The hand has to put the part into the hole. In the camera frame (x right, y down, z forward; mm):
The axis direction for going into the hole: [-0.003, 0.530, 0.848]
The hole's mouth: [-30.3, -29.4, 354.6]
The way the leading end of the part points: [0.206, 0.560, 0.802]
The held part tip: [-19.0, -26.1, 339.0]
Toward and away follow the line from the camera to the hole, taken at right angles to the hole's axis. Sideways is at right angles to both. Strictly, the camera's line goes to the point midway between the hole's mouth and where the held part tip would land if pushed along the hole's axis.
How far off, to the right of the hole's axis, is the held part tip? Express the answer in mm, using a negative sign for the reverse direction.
9.9

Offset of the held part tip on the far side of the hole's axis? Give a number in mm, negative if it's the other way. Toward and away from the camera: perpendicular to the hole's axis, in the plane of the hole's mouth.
-12.2

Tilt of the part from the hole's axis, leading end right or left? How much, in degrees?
12° right

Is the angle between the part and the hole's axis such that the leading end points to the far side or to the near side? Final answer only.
near side
